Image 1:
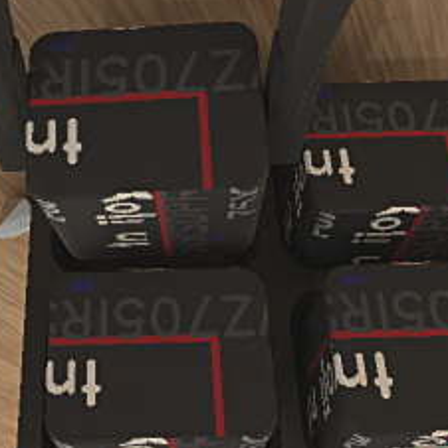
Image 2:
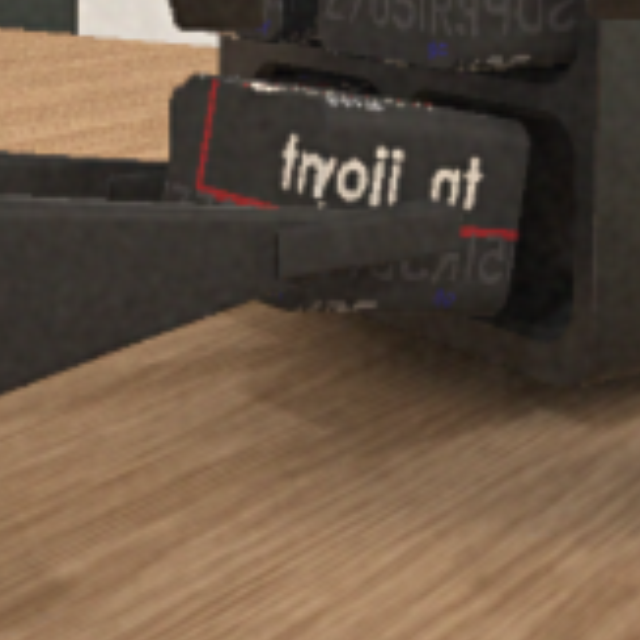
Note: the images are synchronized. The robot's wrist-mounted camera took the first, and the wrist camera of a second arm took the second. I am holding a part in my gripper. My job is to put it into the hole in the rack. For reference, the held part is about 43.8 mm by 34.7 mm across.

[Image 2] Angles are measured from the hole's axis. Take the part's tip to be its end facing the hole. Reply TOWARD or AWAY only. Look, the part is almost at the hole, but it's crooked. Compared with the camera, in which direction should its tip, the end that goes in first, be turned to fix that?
TOWARD
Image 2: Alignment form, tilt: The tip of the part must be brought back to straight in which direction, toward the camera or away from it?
The tip must be brought back 6° toward the camera.
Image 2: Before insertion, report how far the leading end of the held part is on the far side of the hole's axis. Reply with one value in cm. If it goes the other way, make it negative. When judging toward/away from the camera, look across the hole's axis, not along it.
0.0
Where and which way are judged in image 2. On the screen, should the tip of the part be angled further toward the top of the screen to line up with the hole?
Yes
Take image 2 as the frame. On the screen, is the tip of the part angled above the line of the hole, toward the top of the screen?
No
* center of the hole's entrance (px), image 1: (154, 197)
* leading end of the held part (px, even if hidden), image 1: (157, 186)
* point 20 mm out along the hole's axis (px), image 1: (153, 155)
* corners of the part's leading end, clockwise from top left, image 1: (69, 127), (241, 118), (252, 250), (69, 258)
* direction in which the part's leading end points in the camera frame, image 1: [0.07, 0.35, 0.93]
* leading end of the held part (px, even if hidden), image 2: (438, 202)
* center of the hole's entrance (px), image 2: (481, 211)
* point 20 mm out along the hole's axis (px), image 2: (396, 223)
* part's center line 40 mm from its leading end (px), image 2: (265, 188)
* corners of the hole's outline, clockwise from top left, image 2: (407, 95), (569, 126), (564, 339), (404, 285)
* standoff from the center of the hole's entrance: 1.0 cm
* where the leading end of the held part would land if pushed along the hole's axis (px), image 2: (479, 197)
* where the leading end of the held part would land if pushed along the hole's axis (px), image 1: (157, 205)
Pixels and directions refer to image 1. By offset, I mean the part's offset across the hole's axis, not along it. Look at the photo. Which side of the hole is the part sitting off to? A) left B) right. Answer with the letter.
B
